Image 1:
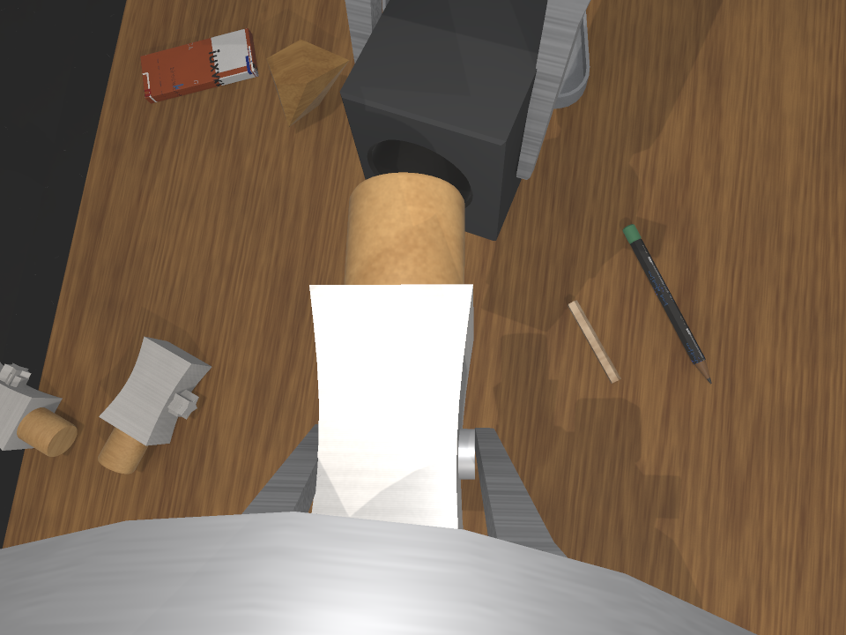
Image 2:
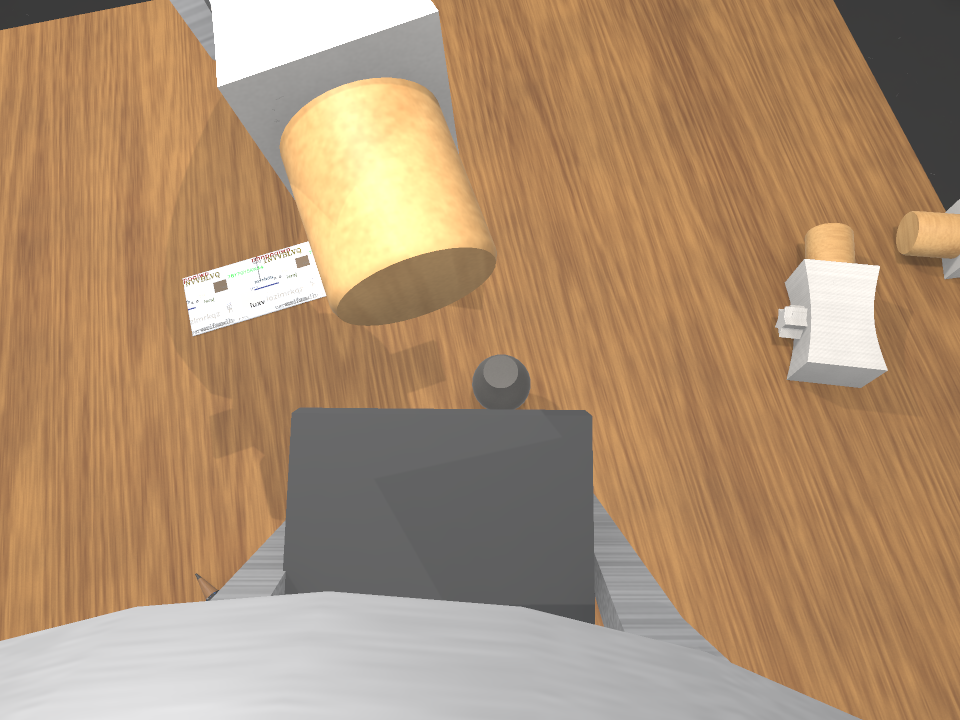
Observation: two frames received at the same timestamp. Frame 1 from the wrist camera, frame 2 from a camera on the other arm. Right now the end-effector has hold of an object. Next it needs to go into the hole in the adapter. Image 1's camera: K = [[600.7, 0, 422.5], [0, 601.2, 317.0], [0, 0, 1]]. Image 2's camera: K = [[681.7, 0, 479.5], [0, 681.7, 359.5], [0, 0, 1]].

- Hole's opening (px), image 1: (419, 178)
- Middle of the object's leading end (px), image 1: (407, 200)
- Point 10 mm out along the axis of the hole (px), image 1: (406, 206)
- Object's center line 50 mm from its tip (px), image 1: (400, 405)
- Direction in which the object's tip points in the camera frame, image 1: [0.02, -0.96, 0.27]
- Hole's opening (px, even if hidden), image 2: (465, 421)
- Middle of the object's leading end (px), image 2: (418, 289)
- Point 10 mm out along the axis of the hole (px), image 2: (466, 368)
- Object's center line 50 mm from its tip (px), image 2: (327, 37)
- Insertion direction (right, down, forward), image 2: [-0.01, 0.99, -0.16]
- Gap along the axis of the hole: 1.94 cm
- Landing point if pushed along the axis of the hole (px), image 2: (414, 410)
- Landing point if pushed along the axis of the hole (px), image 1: (437, 136)
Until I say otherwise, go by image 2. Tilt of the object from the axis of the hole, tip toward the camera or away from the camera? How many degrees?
Toward, 6°
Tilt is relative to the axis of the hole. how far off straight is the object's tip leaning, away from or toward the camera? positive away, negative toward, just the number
-6°
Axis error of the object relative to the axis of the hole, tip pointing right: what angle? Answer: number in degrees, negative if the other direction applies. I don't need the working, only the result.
20
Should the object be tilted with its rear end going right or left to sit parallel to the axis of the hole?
Right
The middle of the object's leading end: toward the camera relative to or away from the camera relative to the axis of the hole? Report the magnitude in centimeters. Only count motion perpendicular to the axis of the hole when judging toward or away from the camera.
Toward, 2.20 cm
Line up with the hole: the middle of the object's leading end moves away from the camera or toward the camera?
Away
